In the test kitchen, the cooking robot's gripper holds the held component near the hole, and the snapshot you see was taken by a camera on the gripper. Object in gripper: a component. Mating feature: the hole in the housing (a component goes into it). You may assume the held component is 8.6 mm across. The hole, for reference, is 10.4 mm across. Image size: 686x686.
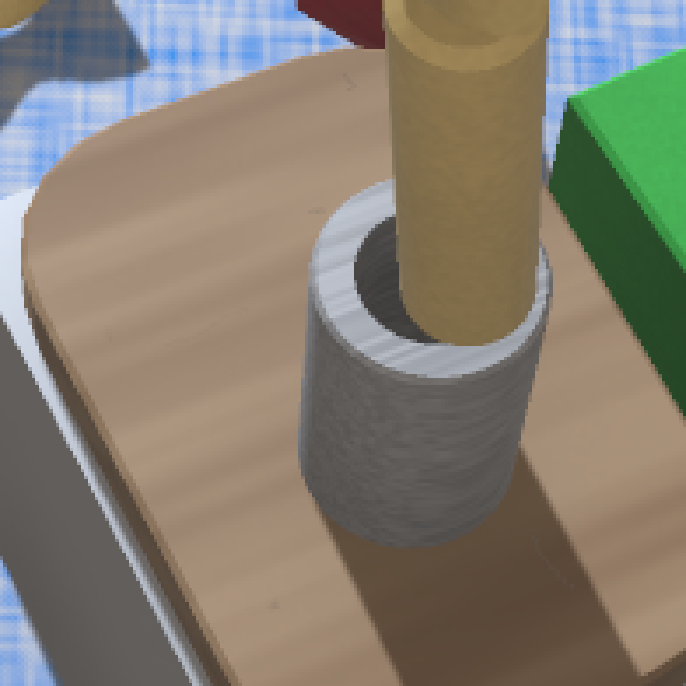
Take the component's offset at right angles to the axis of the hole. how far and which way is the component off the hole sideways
2.4 mm right

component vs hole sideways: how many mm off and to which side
2.4 mm, right

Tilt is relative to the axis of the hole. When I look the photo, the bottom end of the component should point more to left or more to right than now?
left

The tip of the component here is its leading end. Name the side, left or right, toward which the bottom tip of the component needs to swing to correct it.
left

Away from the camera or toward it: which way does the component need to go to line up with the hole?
away

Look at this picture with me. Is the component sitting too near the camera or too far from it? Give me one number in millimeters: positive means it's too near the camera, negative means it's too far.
+5.3 mm

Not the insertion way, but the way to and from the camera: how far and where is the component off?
5.3 mm too close to the camera

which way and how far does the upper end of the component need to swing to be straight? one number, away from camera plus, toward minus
+6°

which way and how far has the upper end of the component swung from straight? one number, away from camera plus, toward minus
-6°
